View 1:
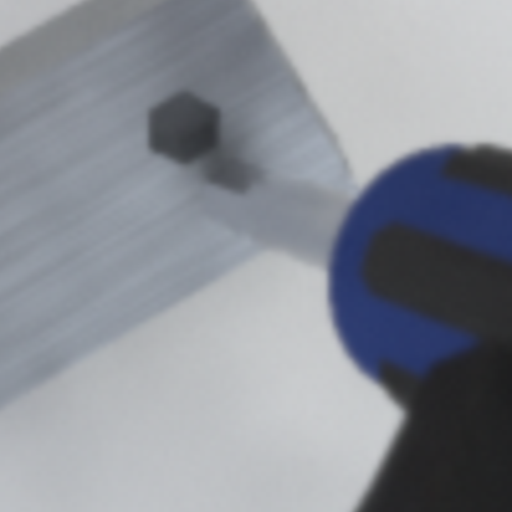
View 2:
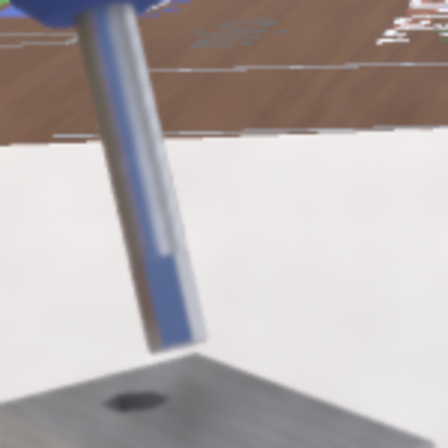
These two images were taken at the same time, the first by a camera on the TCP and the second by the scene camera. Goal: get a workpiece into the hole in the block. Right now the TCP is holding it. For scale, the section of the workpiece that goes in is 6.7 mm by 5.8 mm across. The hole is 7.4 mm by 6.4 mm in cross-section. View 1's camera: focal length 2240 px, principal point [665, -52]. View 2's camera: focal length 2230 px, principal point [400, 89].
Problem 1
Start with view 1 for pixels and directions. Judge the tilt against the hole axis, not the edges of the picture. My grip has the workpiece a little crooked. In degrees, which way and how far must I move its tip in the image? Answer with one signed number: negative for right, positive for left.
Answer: -20°
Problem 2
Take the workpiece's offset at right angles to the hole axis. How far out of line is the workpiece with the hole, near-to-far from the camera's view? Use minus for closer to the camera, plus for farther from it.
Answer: +6 mm
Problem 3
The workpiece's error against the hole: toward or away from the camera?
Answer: Away
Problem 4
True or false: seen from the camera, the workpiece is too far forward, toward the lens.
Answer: False
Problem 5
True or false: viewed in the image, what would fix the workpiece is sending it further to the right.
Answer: False
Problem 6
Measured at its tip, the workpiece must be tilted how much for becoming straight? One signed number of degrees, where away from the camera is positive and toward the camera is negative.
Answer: -5°
